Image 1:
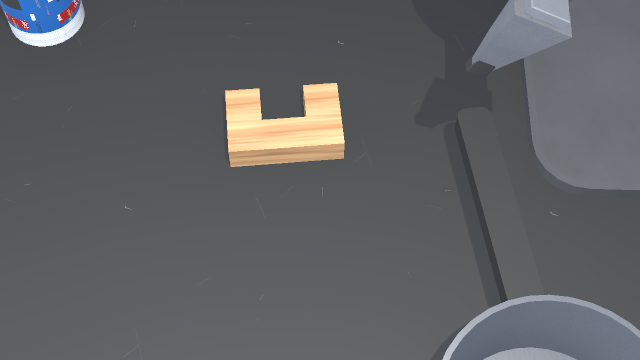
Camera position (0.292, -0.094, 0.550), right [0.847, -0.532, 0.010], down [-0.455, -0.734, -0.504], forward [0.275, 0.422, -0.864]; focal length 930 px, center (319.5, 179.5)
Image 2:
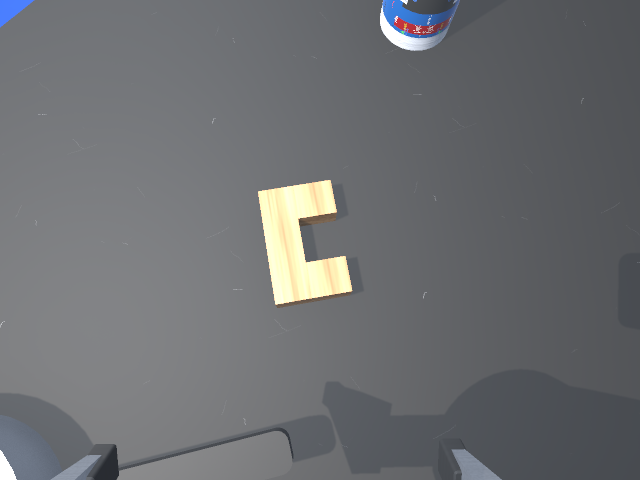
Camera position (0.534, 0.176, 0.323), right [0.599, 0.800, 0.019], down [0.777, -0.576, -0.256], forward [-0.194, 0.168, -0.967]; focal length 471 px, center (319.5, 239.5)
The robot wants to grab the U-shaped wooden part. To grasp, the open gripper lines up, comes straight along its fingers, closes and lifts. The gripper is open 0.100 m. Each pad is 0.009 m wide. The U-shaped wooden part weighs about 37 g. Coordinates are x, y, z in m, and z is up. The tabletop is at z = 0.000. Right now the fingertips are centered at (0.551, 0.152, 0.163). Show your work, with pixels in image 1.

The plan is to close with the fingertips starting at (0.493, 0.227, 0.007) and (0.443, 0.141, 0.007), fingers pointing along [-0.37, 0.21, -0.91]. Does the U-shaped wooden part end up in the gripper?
Open fingertips: (310, 104) and (315, 229)
Their height above the table: 0.007 m
Way in: a finger hits the U-shaped wooden part at (327, 92).
Answer: No.
